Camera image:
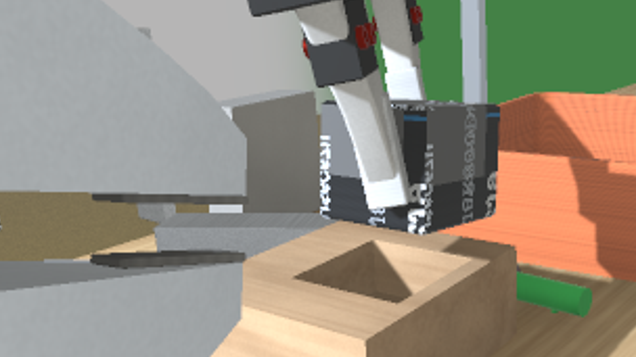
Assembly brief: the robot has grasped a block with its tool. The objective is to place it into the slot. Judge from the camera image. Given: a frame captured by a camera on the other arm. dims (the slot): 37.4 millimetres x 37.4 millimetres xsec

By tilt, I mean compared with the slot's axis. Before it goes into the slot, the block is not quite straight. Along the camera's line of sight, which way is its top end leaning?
Away from the camera
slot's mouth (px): (384, 268)

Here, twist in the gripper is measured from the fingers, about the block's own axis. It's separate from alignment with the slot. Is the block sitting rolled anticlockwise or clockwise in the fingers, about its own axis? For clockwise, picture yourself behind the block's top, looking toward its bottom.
clockwise
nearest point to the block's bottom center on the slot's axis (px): (381, 218)
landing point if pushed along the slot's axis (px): (412, 267)
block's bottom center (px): (410, 217)
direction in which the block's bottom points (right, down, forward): [-0.03, 0.98, 0.18]

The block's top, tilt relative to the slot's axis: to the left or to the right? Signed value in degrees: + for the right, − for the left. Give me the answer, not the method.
4

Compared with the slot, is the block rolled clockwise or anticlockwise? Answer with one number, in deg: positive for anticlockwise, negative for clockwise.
-1
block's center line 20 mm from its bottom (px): (411, 146)
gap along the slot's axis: 15.0 mm
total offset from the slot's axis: 8.2 mm
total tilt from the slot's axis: 7 deg
